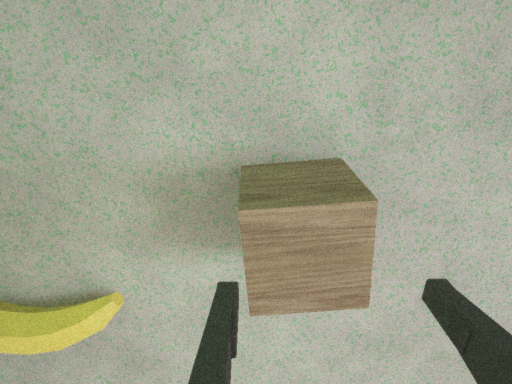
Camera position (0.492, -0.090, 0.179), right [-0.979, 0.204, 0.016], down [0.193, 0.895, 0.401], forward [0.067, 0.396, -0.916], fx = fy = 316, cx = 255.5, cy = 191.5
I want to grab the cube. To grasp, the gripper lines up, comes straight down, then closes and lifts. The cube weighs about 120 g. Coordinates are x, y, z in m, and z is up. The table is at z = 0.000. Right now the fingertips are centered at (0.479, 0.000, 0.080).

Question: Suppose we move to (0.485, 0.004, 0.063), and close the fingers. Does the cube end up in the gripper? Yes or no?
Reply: No

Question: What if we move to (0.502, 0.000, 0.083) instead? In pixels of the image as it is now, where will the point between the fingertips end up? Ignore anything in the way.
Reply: (274, 304)

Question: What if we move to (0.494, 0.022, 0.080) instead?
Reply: (300, 335)
